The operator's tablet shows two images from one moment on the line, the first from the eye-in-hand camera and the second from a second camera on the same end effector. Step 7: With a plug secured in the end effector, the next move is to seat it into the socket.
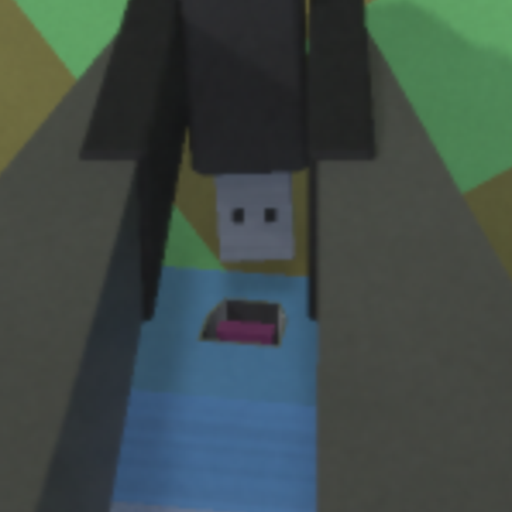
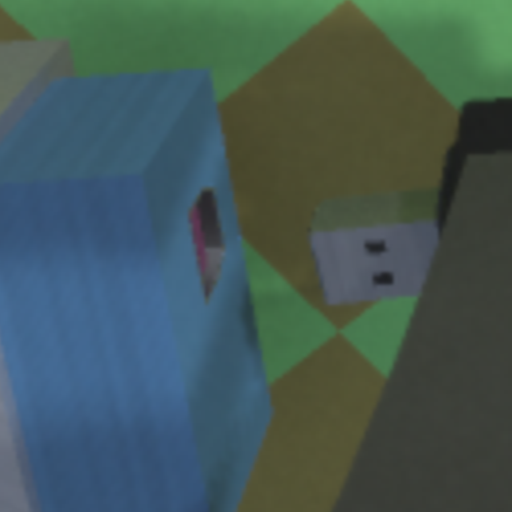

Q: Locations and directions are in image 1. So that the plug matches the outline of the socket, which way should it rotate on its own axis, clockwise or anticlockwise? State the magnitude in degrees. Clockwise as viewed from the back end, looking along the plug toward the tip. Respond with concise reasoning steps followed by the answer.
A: Across its tip, its midline runs from [222, 245] to [294, 242]
Matched to the socket, that would run from [223, 242] to [294, 245]
So it's rolled about 8° anticlockwise
Answer: Clockwise, 8°
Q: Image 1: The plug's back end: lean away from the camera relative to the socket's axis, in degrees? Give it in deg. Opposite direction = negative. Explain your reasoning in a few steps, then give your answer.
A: If it were straight, the plug would be seen about 59° from end-on
It's seen about 59° from end-on
Its back end leans 59 - 59 = 0°
Answer: 0
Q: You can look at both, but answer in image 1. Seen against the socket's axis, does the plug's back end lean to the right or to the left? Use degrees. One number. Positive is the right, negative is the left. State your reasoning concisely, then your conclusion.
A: Tip at [258, 244]
20 mm back along its center line: [249, 81]
If it were straight, that would be at [256, 81]
The difference has a component of 7.1 px to the left
At about 9.34 px/mm, that's 7.1 / 9.34 = 0.8 mm
Its back end leans asin(0.8 / 20) = 2° that way, so its tip points to the right
Answer: -2
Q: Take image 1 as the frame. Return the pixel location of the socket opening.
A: [245, 321]
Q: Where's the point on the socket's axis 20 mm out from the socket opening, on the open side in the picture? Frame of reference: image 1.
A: [242, 165]
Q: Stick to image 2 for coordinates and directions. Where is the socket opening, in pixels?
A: [208, 237]
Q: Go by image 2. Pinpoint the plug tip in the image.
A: [322, 246]
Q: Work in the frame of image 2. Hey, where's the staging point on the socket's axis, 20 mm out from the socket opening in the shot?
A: [425, 223]
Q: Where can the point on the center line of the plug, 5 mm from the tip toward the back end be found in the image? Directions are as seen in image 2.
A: [376, 240]
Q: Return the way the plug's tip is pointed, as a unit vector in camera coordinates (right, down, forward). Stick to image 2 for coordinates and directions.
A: [-0.99, 0.11, 0.03]
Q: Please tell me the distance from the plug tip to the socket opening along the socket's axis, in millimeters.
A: 10.3 mm
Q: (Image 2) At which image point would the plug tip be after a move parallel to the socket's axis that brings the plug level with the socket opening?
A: [210, 253]
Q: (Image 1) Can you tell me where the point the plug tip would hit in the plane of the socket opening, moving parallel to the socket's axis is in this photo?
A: [259, 323]
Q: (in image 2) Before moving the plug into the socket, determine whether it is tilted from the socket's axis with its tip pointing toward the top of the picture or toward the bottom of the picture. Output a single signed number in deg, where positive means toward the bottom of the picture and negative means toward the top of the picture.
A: 2
